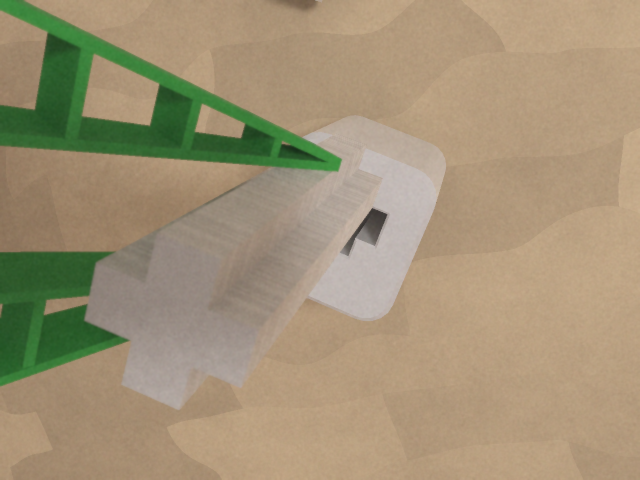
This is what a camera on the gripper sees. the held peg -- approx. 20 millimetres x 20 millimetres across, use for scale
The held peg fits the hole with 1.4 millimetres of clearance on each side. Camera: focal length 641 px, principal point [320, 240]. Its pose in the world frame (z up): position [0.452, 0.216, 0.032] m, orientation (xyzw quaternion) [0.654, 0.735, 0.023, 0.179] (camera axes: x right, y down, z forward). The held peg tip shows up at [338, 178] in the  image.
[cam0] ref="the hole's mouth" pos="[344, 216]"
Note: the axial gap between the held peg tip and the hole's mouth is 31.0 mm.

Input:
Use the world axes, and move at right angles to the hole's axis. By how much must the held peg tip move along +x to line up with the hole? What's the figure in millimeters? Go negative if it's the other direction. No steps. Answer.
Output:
17

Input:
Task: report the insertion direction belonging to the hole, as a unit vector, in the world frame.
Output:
[0.00, 0.00, -1.00]

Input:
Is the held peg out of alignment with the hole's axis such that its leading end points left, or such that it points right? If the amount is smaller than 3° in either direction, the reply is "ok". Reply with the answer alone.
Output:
ok

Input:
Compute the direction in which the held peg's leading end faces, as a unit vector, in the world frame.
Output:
[-0.01, 0.01, -1.00]

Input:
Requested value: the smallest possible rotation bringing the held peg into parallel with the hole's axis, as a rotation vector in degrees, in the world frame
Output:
[-1, -1, 0]

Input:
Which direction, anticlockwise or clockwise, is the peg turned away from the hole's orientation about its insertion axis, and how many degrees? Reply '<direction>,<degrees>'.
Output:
anticlockwise,2

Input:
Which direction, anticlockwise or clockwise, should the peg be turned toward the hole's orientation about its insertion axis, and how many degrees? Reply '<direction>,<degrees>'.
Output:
clockwise,2

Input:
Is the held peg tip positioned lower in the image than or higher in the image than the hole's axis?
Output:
higher

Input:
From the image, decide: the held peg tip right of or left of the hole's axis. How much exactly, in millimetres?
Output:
right, 5 mm

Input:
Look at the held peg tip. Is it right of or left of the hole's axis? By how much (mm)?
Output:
right, 5 mm

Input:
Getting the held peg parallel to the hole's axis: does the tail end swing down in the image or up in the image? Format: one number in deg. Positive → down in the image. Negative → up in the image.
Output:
-1

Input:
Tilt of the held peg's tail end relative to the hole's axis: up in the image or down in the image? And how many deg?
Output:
down, 1°

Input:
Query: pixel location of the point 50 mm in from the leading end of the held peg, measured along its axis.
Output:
[273, 234]

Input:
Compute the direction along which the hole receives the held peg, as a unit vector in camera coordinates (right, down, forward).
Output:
[0.23, -0.27, 0.93]

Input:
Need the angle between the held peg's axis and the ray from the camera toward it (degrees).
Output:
17°

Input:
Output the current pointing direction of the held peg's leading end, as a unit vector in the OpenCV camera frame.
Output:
[0.24, -0.28, 0.93]

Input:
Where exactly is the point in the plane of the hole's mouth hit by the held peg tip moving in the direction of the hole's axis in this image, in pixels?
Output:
[360, 158]

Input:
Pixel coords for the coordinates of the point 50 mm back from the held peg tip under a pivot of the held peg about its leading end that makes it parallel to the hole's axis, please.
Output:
[276, 232]

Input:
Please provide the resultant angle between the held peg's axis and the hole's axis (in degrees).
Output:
1°
